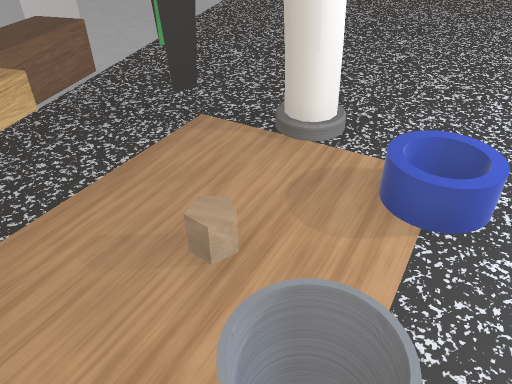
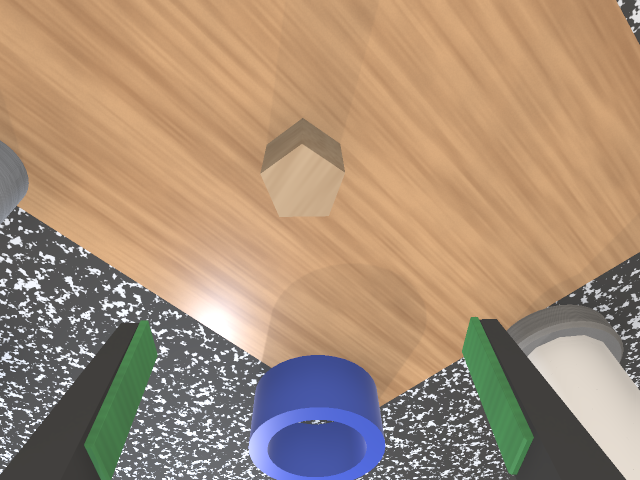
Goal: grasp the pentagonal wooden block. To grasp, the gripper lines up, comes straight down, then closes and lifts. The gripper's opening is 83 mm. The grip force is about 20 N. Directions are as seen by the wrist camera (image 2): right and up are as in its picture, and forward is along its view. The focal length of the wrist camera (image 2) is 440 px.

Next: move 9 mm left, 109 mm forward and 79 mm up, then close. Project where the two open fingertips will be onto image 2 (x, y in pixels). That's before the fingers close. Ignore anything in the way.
(216, 135) and (378, 135)

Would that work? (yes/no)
no

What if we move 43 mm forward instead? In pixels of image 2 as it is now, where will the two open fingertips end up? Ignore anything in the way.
(198, 311) and (426, 309)

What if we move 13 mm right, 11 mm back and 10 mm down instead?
(189, 388) and (531, 384)

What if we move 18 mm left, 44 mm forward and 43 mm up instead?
(149, 193) and (376, 192)

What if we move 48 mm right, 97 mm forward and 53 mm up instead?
(327, 184) and (497, 183)

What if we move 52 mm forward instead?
(204, 307) and (421, 305)

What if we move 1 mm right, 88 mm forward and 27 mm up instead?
(227, 236) and (405, 235)
